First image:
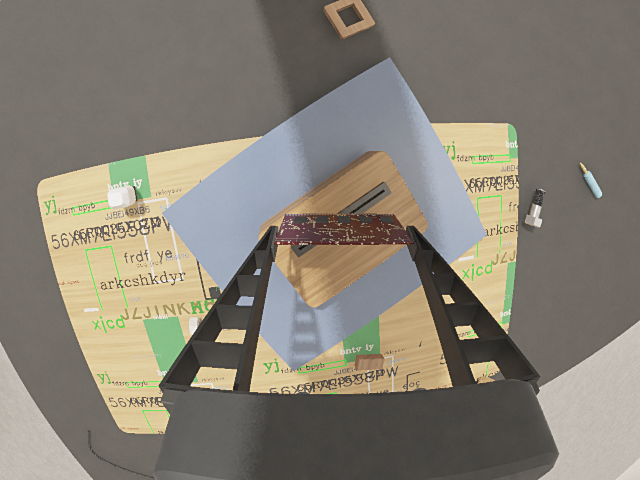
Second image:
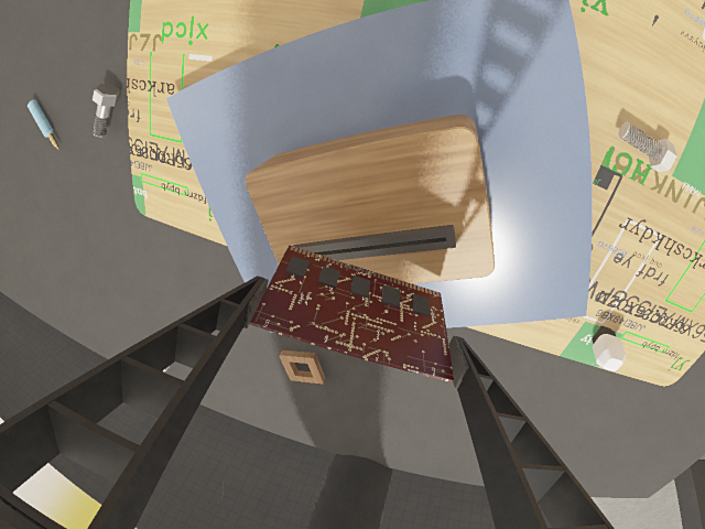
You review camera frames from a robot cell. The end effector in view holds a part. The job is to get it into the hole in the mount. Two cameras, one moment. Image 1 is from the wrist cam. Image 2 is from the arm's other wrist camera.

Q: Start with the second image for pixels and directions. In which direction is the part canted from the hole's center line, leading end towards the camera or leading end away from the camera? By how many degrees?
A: 6.4 degrees away

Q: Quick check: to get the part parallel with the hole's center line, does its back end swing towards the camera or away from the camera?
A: Away

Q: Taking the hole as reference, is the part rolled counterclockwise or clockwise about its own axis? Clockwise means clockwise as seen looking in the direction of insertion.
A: Clockwise

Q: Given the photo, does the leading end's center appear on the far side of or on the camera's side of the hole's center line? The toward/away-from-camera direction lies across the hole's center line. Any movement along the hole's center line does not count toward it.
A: Far side

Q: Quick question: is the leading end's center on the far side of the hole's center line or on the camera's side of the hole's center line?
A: Far side
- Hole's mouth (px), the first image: (342, 219)
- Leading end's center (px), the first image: (339, 214)
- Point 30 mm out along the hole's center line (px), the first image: (351, 228)
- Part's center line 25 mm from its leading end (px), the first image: (341, 225)
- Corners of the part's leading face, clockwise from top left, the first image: (287, 213), (391, 213), (391, 215), (287, 215)
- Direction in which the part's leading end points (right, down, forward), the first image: [0.01, -0.33, 0.94]
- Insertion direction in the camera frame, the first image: [-0.14, -0.23, 0.96]
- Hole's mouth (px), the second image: (367, 248)
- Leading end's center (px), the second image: (366, 270)
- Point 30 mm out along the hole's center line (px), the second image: (350, 284)
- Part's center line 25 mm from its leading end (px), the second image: (361, 302)
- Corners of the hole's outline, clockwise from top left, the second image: (300, 254), (443, 237), (444, 241), (301, 257)
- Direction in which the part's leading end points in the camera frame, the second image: [0.10, -0.50, 0.86]
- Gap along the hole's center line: 10 mm
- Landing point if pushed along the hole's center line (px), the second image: (370, 259)
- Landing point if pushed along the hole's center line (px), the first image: (337, 212)

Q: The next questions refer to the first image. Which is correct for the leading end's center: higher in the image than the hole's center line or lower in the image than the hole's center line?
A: Higher

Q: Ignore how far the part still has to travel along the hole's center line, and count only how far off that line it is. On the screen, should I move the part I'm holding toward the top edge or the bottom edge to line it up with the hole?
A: bottom
